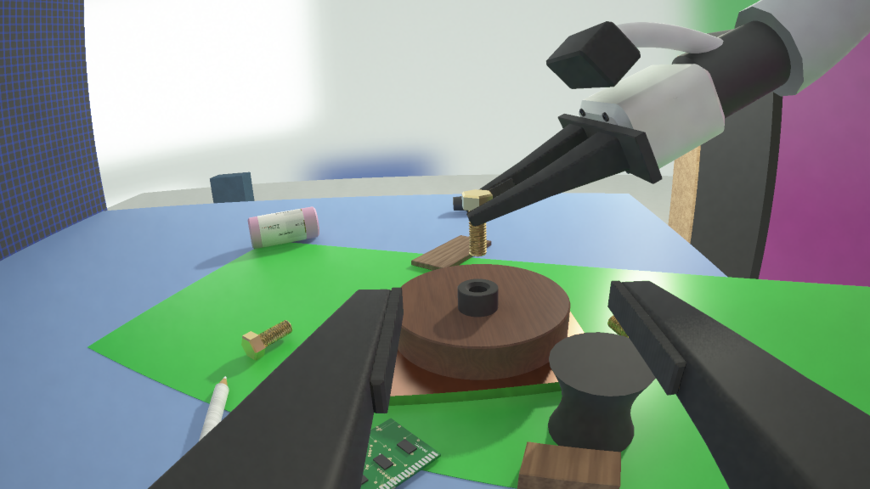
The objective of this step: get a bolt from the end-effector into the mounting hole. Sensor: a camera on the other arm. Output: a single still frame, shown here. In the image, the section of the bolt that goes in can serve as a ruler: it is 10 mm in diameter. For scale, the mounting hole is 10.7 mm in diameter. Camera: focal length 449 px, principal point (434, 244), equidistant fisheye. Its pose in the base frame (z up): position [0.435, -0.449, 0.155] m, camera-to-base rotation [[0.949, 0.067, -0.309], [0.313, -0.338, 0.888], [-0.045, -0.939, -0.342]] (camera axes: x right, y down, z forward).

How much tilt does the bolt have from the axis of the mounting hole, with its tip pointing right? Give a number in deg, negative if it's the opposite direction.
0
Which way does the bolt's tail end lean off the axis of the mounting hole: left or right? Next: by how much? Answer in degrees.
0°
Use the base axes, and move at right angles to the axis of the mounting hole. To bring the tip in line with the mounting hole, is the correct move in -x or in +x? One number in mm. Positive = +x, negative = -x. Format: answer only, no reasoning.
-1.0
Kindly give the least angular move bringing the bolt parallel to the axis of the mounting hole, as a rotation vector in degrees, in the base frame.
[0, 0, 0]
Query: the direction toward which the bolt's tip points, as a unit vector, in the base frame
[0.00, 0.00, -1.00]
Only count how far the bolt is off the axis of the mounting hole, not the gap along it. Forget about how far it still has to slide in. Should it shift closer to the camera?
No
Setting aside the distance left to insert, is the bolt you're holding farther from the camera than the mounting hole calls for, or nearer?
Nearer
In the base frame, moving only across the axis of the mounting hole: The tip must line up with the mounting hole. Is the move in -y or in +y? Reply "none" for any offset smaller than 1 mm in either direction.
+y
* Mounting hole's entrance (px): (477, 287)
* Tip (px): (477, 253)
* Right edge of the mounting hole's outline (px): (487, 286)
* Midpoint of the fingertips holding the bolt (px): (467, 213)
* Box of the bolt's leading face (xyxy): [469, 250, 486, 256]
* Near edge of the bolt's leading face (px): (478, 256)
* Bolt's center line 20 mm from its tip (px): (477, 219)
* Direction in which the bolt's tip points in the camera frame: [0.04, 0.94, 0.34]
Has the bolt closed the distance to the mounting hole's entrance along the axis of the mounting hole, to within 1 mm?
No
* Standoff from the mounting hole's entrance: 22.2 mm
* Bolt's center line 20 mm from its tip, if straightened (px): (477, 219)
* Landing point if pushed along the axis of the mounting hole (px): (478, 289)
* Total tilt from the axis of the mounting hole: 0°
